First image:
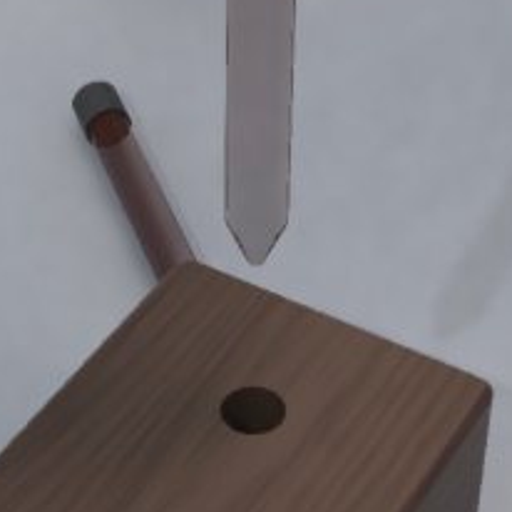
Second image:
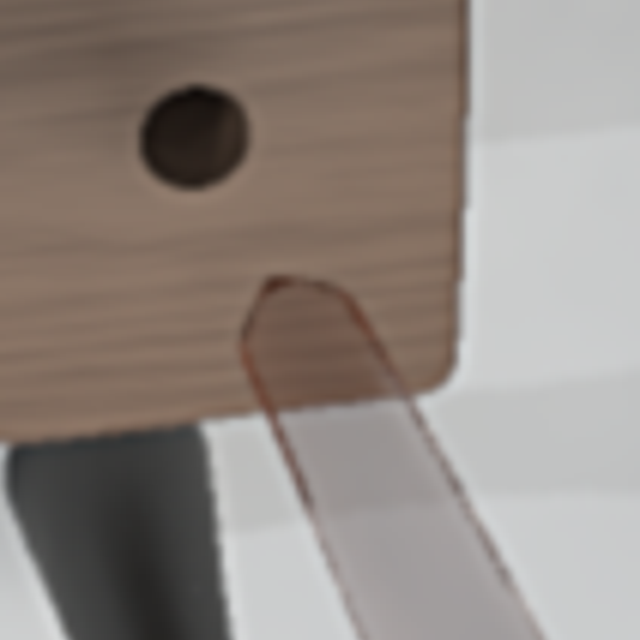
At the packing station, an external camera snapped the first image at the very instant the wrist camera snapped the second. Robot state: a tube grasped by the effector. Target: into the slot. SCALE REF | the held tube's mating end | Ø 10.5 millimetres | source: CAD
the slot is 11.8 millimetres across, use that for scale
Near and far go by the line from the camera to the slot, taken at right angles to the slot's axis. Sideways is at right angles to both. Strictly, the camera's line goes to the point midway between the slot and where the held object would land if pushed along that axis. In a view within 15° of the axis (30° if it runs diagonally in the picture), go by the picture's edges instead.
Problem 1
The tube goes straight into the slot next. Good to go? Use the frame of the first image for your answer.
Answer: Yes. It's lined up and straight, so push it straight in.
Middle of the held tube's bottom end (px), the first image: (255, 261)
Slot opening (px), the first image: (253, 410)
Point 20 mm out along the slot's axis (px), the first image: (254, 328)
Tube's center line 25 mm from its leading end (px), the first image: (258, 143)
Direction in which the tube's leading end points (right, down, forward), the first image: [-0.03, 0.78, 0.62]
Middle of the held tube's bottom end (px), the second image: (276, 287)
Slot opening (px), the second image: (195, 138)
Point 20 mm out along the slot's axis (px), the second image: (236, 218)
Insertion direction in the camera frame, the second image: [-0.03, -0.44, 0.90]
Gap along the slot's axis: 34.9 mm
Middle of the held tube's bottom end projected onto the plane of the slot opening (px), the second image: (197, 135)
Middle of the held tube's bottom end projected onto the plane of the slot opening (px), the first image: (252, 408)
